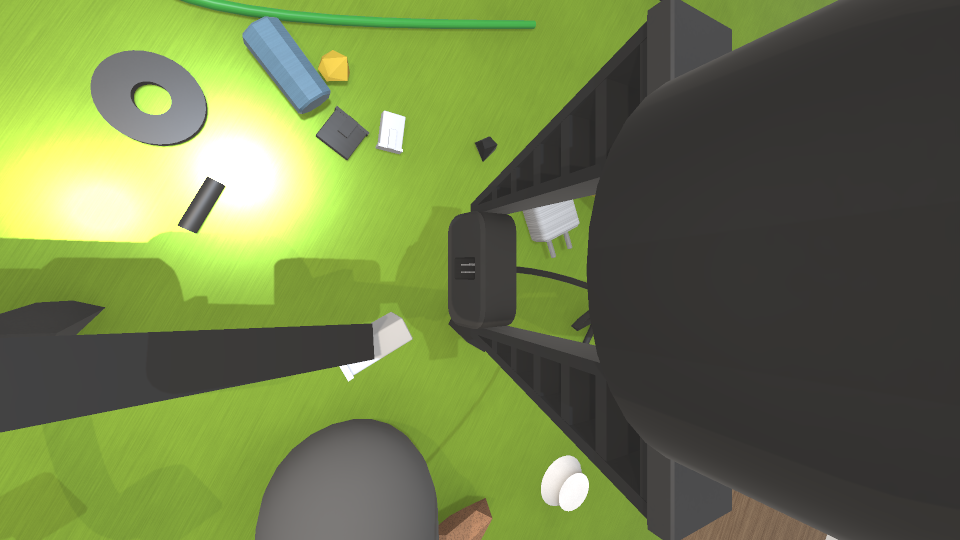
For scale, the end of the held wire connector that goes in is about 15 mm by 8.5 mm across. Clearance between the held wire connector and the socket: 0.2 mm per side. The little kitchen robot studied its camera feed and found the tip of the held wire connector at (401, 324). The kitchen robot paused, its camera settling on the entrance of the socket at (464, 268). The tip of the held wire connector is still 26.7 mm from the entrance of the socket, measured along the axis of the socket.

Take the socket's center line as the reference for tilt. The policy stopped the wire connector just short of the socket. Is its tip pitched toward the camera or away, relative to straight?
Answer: Its tip is pitched toward the camera.
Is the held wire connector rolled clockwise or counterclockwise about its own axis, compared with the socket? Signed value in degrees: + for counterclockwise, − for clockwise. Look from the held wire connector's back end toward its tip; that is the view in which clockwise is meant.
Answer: -1
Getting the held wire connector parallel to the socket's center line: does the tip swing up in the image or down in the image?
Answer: down
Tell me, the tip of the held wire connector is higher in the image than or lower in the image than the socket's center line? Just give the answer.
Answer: lower
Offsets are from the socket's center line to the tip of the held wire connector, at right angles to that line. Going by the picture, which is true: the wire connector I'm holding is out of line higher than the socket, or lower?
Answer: lower
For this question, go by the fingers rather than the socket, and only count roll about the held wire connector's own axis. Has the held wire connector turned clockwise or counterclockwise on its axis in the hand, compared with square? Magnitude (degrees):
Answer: 8° clockwise
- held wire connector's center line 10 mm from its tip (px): (376, 339)
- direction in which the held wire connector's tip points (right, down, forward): [0.80, -0.46, 0.39]
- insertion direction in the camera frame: [0.83, 0.00, 0.56]
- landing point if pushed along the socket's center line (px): (466, 319)
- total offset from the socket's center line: 20 mm
